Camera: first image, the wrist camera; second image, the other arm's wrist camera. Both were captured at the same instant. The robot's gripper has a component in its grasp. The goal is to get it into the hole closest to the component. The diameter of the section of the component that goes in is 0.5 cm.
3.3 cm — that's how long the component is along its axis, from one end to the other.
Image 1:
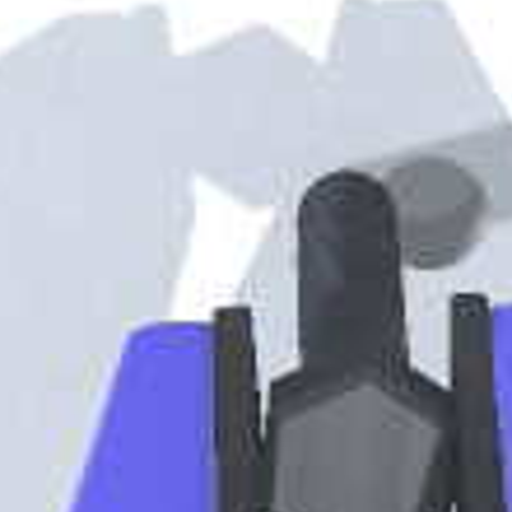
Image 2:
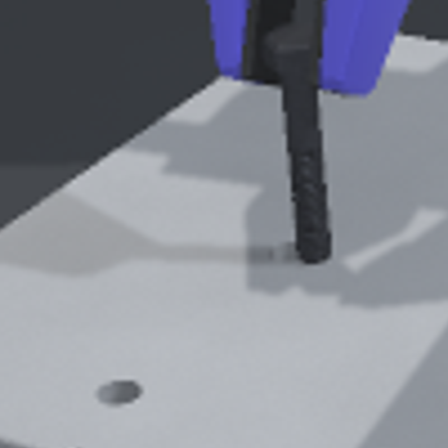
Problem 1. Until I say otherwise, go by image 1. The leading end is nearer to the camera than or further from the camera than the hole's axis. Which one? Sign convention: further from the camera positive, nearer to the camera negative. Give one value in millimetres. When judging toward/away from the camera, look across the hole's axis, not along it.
-0.4
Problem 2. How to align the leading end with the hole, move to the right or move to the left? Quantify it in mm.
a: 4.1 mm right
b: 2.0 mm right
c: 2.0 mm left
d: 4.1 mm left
a
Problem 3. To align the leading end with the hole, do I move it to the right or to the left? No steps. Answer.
right
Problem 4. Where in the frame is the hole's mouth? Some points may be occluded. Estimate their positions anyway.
(429, 214)
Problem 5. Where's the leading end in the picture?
(346, 215)
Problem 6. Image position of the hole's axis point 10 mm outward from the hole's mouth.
(437, 282)
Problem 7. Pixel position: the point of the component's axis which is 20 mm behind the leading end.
(354, 361)
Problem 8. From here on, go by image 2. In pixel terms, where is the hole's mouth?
(288, 252)
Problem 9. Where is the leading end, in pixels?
(315, 256)
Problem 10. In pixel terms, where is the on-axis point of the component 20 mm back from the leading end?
(302, 123)
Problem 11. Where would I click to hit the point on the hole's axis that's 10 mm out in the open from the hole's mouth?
(282, 187)
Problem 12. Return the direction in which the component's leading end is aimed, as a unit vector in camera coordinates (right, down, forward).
[0.07, 0.80, 0.59]
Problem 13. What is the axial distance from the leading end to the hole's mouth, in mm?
0.1
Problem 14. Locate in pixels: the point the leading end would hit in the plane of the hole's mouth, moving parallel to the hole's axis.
(315, 257)
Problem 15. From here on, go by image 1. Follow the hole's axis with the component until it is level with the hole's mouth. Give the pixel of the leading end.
(346, 214)
